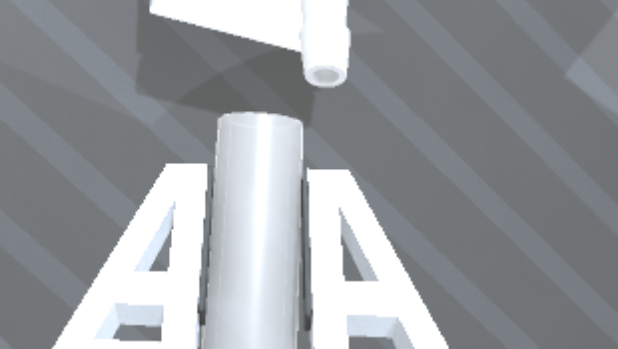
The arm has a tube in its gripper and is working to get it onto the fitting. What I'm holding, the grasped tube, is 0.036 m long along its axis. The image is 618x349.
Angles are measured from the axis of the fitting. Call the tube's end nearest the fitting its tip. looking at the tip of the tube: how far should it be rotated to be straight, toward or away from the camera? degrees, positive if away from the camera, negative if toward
+17°
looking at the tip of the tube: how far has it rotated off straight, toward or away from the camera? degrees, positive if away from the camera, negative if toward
-17°
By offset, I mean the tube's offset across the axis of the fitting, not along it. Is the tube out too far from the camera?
No
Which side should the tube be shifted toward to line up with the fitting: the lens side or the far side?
the far side
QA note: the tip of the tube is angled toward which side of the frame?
Right
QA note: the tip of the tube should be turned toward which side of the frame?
Left
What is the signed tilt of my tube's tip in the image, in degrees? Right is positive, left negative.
2°
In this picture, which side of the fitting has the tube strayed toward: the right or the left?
It has strayed toward the left.
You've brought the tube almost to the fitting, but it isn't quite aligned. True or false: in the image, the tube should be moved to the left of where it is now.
False
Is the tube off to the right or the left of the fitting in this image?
The left
